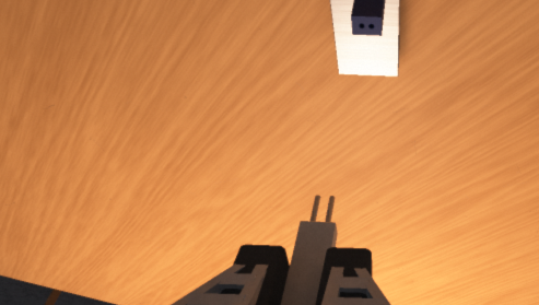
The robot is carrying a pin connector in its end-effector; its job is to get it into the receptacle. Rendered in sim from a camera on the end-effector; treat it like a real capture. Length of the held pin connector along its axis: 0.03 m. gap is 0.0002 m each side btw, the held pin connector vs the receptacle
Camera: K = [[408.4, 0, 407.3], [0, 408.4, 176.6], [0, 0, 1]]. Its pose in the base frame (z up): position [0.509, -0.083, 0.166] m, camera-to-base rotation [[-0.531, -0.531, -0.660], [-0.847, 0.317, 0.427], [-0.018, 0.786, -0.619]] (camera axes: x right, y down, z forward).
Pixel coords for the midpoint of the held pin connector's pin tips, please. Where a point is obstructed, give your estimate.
(325, 197)

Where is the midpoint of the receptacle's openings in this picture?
(366, 26)

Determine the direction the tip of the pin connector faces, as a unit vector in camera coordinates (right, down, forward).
[0.03, -0.78, 0.63]

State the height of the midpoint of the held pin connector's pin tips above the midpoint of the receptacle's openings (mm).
77

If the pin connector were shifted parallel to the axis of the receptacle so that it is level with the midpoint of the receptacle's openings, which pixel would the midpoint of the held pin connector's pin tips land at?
(355, 21)

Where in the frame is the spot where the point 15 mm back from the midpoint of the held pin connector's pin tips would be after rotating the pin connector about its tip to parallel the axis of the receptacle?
(315, 252)

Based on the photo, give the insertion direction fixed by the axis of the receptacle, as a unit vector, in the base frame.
[0.00, 0.00, -1.00]

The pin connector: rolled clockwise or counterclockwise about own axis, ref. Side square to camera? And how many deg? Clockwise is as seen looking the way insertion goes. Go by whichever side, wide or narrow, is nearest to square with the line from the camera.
13° counterclockwise

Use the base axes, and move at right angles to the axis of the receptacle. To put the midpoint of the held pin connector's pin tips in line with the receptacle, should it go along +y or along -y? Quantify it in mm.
2 mm -y

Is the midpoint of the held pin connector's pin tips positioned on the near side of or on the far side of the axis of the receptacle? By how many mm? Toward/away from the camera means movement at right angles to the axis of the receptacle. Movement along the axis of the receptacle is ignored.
1 mm to the near side

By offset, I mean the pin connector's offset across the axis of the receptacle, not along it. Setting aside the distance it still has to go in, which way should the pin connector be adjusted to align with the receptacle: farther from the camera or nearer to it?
Farther

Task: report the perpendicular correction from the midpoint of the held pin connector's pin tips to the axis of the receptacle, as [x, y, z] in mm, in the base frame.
[-3.4, -2.3, 0.0]
